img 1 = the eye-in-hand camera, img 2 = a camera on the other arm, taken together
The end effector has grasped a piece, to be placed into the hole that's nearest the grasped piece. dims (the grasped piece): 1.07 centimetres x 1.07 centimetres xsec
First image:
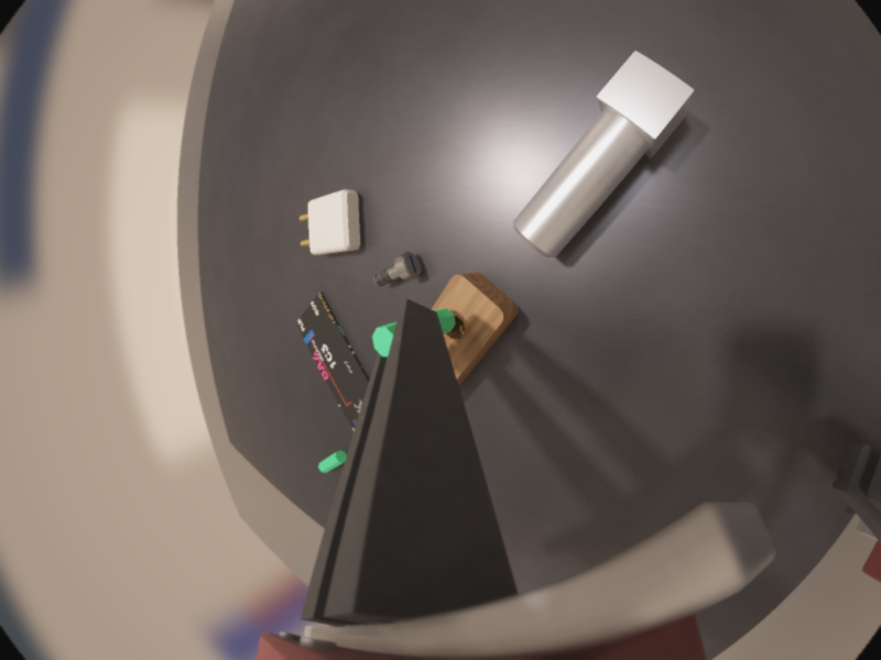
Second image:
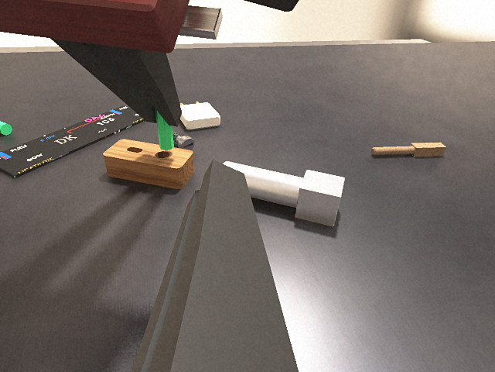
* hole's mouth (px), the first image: (454,327)
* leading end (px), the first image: (444,320)
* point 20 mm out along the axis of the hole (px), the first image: (430,337)
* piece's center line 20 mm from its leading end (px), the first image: (418,329)
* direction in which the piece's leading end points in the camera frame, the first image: [0.55, -0.22, 0.81]
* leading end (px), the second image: (166,147)
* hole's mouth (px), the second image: (162,154)
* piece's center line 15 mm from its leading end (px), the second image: (165,130)
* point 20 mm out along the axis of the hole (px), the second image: (160,132)
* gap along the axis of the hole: 5 mm
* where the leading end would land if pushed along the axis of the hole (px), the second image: (167,152)
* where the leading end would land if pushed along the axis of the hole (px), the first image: (450,317)

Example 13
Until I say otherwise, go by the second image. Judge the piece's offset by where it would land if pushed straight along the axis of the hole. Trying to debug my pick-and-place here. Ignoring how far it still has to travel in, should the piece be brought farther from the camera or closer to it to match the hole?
Closer

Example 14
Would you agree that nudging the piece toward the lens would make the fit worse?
No
